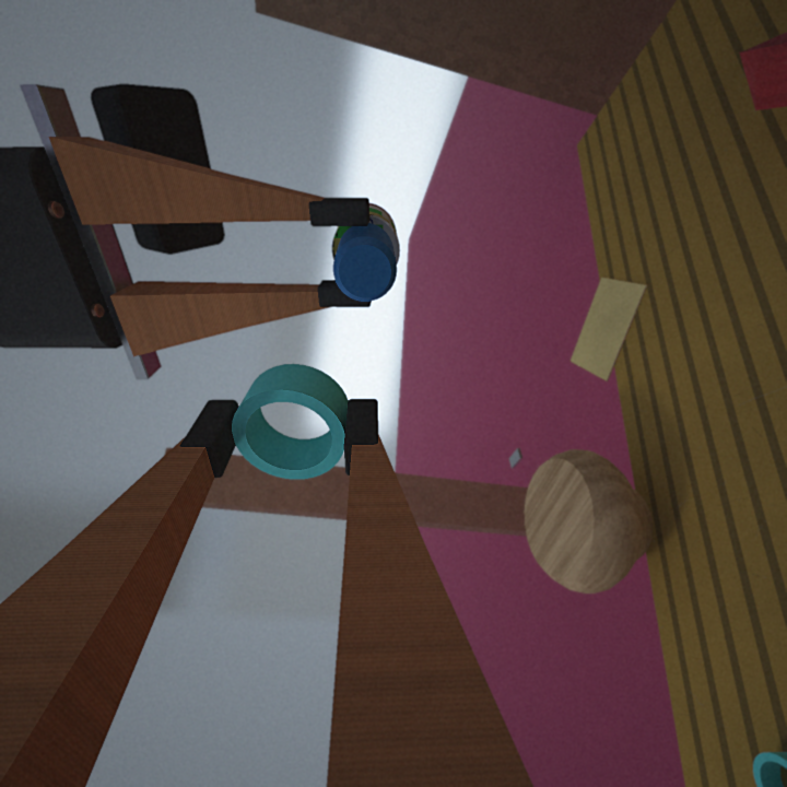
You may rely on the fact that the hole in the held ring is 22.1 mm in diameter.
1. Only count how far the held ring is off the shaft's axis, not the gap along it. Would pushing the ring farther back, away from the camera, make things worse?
Yes
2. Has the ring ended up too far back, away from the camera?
Yes
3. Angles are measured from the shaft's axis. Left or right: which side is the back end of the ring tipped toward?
Left
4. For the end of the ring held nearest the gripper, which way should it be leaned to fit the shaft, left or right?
right
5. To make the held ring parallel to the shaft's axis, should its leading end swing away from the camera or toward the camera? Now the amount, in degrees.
away, 1 degree
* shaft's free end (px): [365, 272]
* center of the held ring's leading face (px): [299, 408]
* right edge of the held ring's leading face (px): [349, 418]
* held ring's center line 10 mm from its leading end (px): [291, 429]
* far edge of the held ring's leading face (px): [293, 446]
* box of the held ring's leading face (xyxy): [247, 363, 350, 447]
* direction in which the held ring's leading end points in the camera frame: [0.02, -0.54, 0.84]
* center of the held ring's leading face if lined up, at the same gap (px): [363, 309]
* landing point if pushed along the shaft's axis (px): [313, 356]
